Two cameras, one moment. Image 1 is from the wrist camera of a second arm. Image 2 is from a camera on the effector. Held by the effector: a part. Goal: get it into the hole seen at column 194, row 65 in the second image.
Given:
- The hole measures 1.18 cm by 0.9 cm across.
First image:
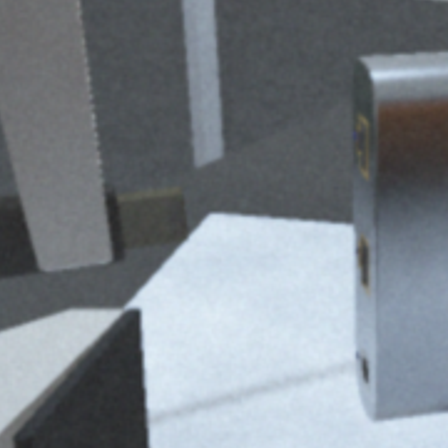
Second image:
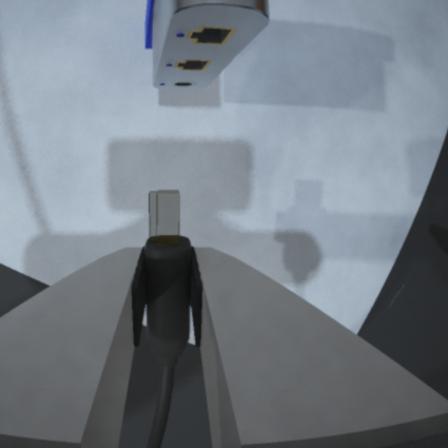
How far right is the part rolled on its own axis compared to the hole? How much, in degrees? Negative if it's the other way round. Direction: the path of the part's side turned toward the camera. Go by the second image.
-6
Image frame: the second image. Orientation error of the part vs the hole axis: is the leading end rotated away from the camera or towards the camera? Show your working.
If it were straight, the part would be seen about 94° from end-on
It's seen about 97° from end-on
Its tail end leans 97 - 94 = 3° away from the camera, so its leading end points towards the camera
=> Towards
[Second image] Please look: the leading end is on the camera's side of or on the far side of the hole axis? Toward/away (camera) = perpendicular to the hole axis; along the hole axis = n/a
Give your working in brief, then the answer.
The second image: leading end at [168, 191], hole at [194, 65]
The first image: leading end at [184, 213], hole at [364, 263]
Let g be the gap along the axis, d the offset away from the second image's camera, and s the offset to the right in the second image
s ≈ -8.6 mm
In the second image it looks 36.0 mm out along the axis: 0.96 g + 0.27 d + 0.01 s = 36.0
In the first image it looks -16.1 mm across the axis (down is positive): 0.95 d + 0.3 s = -16.1
Solving: g = 41.6 mm, d = -14.2 mm
=> Camera's side
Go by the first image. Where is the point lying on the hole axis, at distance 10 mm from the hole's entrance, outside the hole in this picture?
[324, 267]
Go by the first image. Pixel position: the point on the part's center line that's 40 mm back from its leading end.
[9, 237]
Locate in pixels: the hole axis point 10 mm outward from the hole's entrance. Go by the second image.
[195, 94]
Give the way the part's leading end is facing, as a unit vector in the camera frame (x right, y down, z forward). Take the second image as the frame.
[0.00, -0.96, -0.27]
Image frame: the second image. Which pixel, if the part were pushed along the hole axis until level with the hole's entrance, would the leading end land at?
[166, 53]
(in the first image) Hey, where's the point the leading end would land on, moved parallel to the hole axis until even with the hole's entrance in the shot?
[354, 198]
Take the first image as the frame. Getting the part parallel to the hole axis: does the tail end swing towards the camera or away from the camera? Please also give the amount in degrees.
Towards, 1 deg
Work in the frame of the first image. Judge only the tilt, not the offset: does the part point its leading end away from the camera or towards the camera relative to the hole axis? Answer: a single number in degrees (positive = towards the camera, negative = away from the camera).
+1
